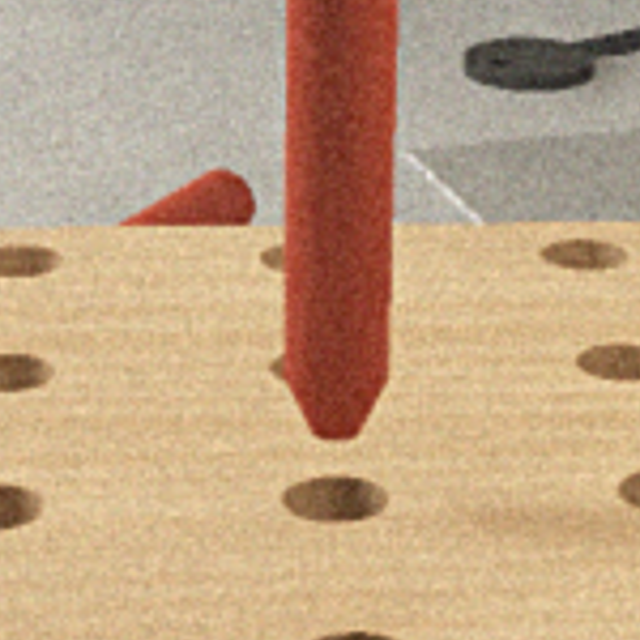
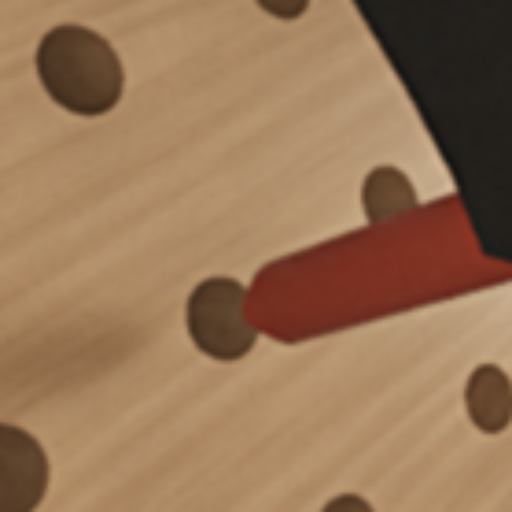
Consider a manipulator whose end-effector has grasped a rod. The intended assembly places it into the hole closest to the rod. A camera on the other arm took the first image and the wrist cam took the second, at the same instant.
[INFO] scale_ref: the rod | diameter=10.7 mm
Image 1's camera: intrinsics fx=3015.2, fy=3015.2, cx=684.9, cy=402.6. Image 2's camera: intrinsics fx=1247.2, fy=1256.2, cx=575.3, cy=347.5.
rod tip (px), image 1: [335, 430]
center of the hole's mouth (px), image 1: [336, 499]
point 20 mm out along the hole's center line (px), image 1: [336, 319]
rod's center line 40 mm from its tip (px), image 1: [341, 63]
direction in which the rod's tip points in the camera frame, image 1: [-0.07, 0.89, 0.46]
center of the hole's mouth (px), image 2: [224, 318]
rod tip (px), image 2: [258, 310]
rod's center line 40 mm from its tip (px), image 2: [463, 243]
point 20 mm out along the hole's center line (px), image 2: [317, 299]
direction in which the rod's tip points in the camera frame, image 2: [-0.71, 0.16, 0.68]
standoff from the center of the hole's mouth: 7.7 mm
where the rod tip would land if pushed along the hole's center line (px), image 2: [224, 318]
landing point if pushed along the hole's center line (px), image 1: [335, 499]
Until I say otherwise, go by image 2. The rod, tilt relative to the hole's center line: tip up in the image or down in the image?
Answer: down
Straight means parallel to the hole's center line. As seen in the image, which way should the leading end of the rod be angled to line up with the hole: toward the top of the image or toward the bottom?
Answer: top
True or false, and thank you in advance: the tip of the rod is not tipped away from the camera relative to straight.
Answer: False
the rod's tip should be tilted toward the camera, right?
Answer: yes
